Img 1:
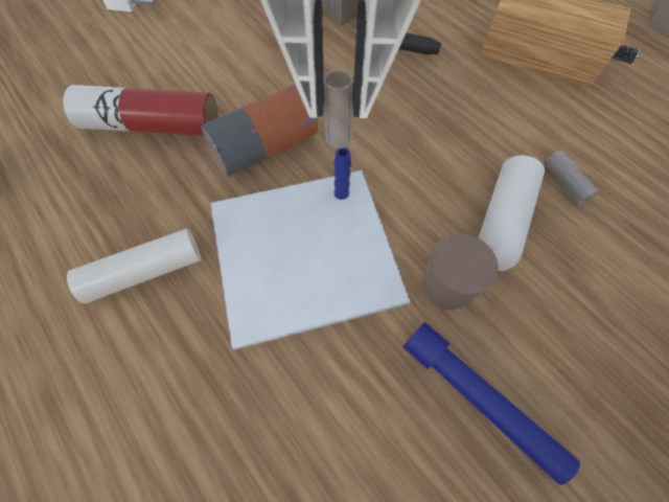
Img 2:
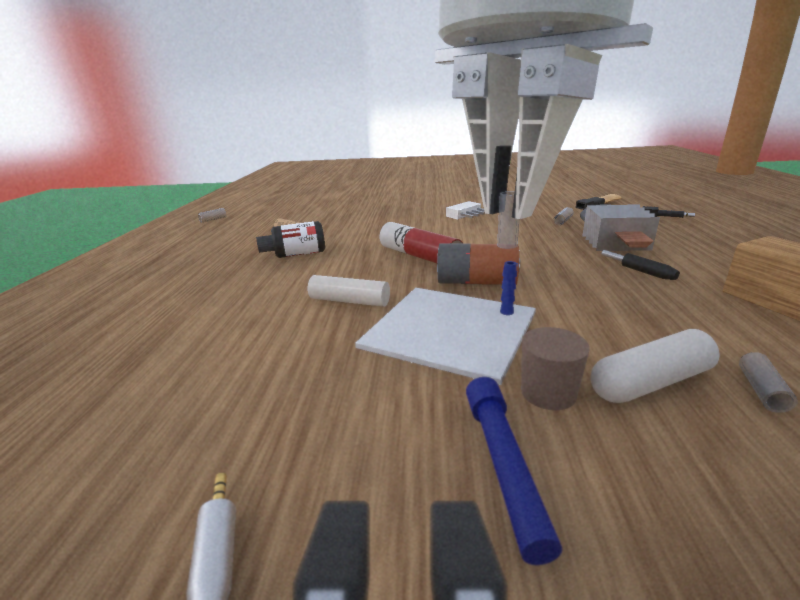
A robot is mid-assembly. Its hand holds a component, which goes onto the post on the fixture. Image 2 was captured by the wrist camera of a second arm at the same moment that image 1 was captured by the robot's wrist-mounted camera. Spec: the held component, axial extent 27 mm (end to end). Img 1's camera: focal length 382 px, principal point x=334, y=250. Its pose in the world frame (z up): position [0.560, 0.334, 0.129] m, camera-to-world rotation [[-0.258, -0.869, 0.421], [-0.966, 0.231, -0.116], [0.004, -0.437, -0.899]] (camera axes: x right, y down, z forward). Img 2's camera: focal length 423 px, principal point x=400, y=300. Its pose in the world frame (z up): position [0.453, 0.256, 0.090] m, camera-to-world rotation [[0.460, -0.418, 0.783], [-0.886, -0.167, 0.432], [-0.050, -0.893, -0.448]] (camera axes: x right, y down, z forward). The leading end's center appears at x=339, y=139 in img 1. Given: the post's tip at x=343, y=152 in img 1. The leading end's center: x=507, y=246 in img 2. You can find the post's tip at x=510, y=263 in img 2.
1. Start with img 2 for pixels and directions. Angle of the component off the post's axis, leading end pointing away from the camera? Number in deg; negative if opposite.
-3
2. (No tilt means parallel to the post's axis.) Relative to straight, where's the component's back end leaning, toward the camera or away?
It's leaning away from the camera.
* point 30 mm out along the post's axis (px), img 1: x=345, y=93
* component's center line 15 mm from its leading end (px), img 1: x=338, y=107
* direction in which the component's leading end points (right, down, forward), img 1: [0.02, 0.47, 0.88]
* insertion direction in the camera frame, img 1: [0.00, 0.44, 0.90]
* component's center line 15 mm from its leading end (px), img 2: x=509, y=216
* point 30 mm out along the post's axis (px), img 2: x=514, y=206
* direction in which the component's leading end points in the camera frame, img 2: [0.04, 0.91, 0.41]
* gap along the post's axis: 9.4 mm
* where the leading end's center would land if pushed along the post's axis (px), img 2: x=506, y=263
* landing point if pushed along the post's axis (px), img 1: x=338, y=155
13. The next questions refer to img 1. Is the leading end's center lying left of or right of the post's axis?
left
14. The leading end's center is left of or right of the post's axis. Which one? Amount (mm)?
1.7 mm left
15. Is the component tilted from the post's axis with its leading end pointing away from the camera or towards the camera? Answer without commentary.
towards
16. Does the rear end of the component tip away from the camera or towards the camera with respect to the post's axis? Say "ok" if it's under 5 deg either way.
ok
